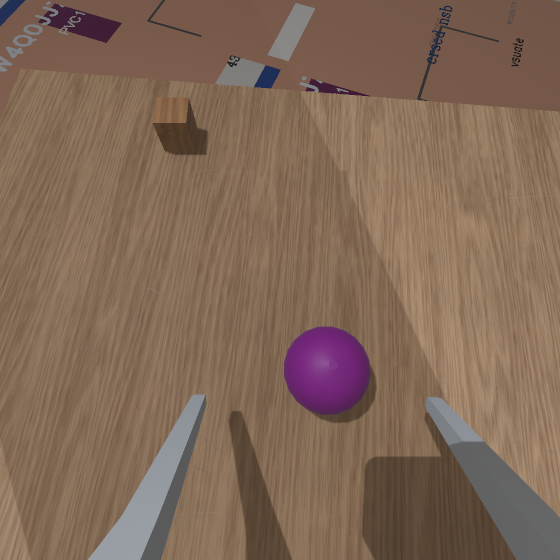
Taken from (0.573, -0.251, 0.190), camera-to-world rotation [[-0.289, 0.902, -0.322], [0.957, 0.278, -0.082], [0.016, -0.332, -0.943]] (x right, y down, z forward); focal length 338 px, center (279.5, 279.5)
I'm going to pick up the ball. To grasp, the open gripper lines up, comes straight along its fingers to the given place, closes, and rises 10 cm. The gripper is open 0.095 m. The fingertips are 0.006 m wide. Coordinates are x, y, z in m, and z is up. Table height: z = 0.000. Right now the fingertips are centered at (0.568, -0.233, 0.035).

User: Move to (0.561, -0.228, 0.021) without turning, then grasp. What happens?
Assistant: It's held firmly, and lifts cleanly.

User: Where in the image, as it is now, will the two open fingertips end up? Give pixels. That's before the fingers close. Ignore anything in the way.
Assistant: (227, 387) and (425, 389)

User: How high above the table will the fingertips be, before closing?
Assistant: 0.021 m

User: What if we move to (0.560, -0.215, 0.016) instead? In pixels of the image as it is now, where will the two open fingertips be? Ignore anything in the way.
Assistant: (255, 394) and (449, 396)

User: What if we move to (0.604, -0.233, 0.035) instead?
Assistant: (174, 489) and (412, 491)

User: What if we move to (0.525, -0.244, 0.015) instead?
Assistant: (225, 309) and (403, 311)

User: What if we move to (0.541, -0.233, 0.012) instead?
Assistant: (233, 346) and (414, 348)

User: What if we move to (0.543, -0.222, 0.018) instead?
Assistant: (252, 355) and (441, 357)

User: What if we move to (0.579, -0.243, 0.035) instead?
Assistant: (174, 417) and (398, 419)

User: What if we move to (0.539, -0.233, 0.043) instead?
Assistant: (227, 330) and (442, 333)
